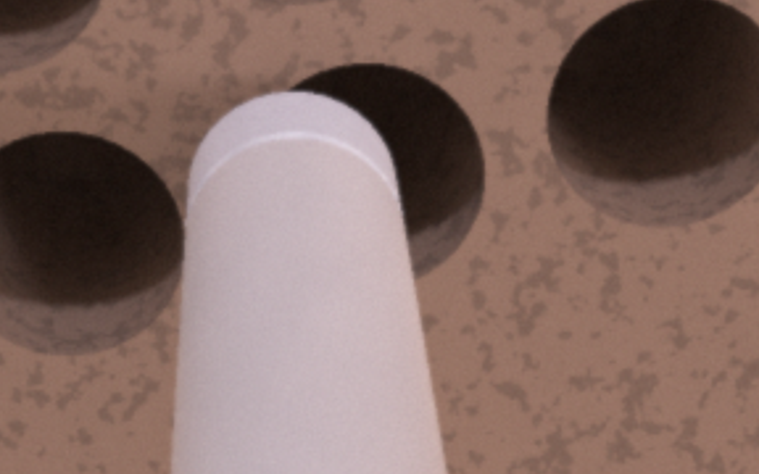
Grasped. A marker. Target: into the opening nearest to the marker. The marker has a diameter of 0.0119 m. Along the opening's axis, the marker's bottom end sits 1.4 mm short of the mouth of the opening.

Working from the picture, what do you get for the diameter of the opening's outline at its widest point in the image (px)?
243
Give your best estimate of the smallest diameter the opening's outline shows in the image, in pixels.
227
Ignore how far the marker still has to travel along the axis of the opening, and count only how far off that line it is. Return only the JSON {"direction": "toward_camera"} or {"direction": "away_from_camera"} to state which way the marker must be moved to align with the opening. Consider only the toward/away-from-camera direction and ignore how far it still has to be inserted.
{"direction": "away_from_camera"}
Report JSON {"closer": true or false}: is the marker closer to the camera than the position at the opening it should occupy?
{"closer": true}
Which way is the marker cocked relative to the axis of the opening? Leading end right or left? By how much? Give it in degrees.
1° right
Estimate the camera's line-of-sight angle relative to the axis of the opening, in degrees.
20
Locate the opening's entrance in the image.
[364, 179]
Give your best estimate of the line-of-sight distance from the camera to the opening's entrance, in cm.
14.0 cm
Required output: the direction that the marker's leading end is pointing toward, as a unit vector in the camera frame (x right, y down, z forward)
[-0.01, -0.41, 0.91]
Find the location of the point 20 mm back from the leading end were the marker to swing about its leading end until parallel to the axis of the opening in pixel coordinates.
[303, 319]
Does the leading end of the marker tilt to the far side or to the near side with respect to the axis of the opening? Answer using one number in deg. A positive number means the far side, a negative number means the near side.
0
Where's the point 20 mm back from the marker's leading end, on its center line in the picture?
[299, 320]
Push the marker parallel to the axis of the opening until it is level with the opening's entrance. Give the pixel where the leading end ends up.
[291, 177]
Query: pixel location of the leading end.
[291, 185]
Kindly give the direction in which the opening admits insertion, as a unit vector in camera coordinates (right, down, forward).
[-0.02, -0.40, 0.92]
